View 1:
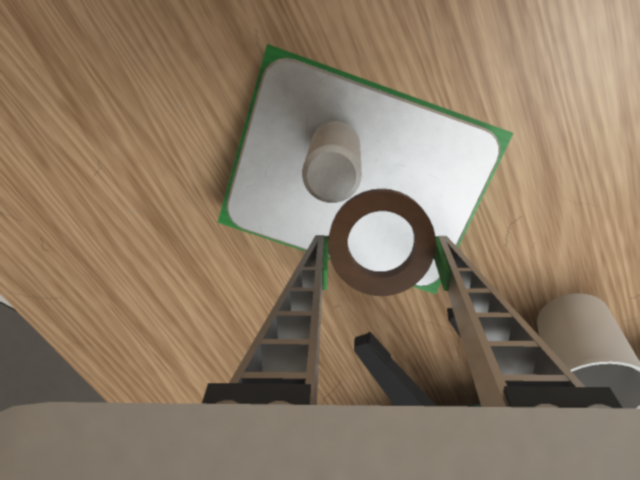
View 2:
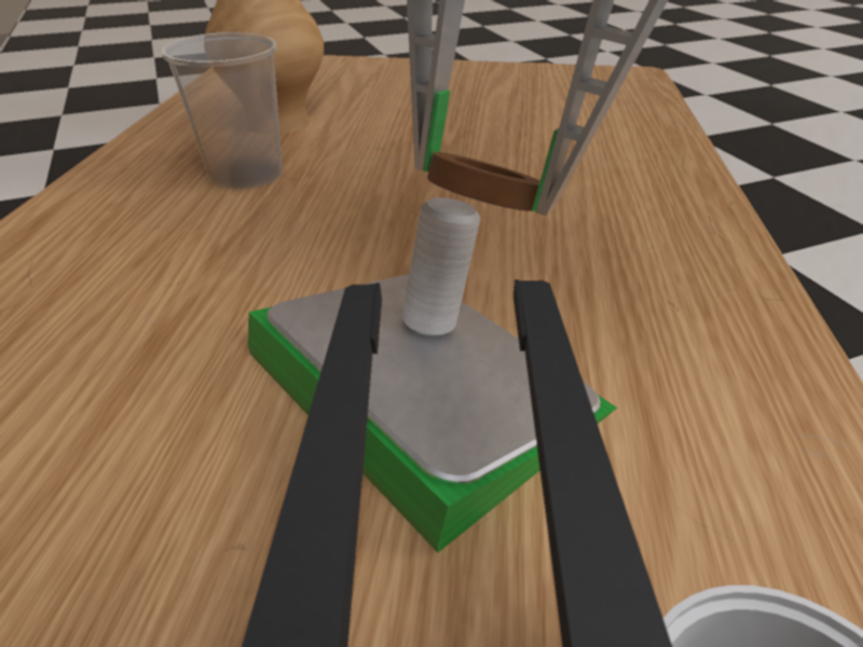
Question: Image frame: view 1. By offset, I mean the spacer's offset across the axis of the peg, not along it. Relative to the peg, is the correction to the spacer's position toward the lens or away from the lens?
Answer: Toward the lens
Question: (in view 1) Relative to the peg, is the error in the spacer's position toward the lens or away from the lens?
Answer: Away from the lens
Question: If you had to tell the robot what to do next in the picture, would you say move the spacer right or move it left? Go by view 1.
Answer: I'd say move it left.
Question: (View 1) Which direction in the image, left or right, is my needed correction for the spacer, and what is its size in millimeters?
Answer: Left, 13.4 mm
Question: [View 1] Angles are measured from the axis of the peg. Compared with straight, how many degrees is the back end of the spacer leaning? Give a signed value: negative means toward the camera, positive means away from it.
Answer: -10°
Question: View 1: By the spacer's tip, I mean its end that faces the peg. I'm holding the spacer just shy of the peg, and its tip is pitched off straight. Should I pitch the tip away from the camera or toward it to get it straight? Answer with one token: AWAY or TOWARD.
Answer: TOWARD
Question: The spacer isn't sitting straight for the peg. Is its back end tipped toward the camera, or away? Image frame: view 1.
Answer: Toward
